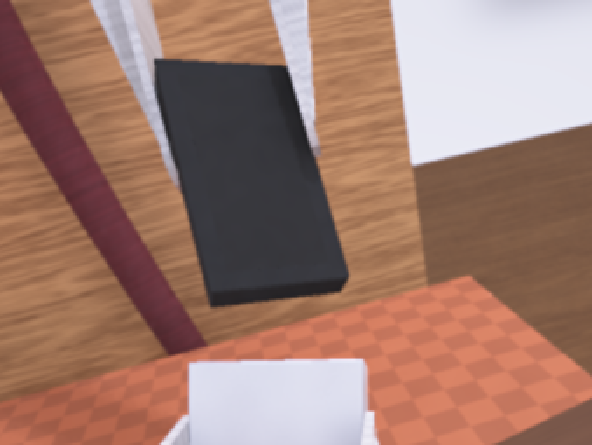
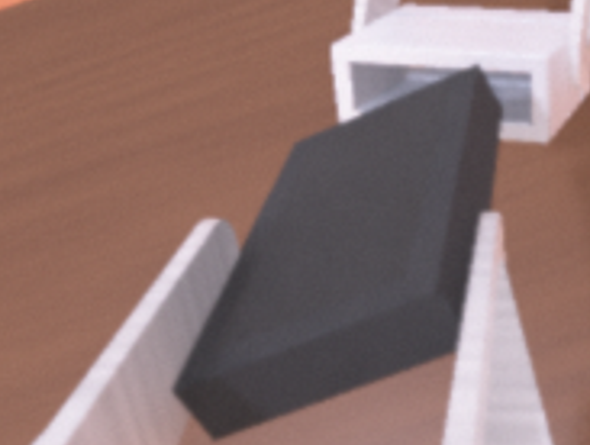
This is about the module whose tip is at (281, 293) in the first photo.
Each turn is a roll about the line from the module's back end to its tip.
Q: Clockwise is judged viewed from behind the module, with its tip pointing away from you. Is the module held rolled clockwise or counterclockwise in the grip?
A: counterclockwise

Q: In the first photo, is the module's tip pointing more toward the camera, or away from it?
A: toward

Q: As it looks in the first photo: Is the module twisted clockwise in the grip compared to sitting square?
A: yes

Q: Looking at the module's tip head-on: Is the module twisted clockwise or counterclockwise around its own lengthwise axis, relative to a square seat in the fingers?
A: clockwise
